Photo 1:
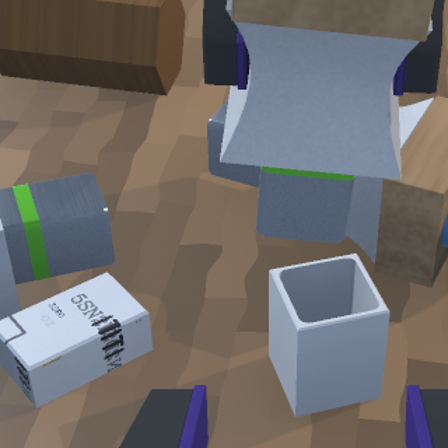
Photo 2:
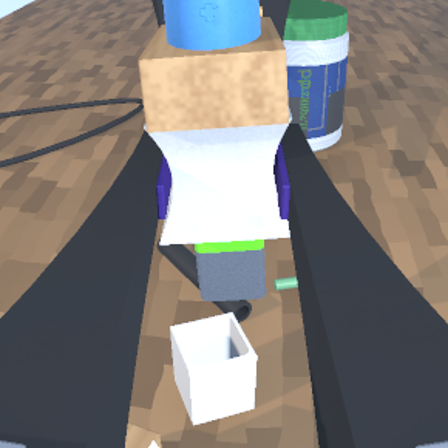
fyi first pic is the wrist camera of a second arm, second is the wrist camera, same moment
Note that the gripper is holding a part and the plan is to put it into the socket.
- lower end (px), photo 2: (233, 282)
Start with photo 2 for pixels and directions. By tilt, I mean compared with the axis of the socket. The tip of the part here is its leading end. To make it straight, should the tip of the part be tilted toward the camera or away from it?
The tip should be tilted 4° away from the camera.
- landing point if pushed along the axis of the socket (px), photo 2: (232, 336)
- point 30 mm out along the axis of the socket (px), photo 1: (334, 169)
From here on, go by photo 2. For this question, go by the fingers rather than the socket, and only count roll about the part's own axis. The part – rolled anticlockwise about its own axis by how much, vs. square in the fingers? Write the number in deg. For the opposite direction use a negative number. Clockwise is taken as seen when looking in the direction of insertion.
0
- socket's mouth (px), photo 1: (328, 289)
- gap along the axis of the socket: 21.1 mm
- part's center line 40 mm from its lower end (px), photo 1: (323, 28)
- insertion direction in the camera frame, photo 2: [0.00, 0.93, 0.36]
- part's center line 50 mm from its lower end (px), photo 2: (219, 105)
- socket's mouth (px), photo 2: (212, 340)
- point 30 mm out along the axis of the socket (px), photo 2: (210, 260)
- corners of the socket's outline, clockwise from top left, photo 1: (276, 271), (353, 256), (382, 308), (301, 324)
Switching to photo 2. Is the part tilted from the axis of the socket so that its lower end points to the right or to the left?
right
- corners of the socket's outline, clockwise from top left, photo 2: (175, 327), (229, 314), (251, 353), (192, 368)
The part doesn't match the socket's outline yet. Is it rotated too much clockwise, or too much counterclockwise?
It's rotated too much clockwise.
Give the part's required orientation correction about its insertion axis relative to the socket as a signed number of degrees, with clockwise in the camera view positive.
-20°
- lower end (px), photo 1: (301, 211)
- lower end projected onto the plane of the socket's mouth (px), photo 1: (299, 293)
